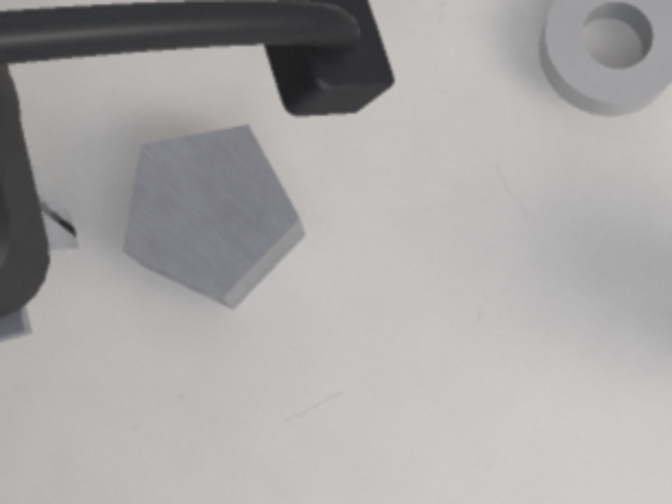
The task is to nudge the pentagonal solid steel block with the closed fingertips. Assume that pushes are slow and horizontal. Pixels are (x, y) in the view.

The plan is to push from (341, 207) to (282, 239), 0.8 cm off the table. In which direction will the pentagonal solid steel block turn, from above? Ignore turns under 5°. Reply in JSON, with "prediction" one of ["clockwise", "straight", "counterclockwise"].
{"prediction": "clockwise"}
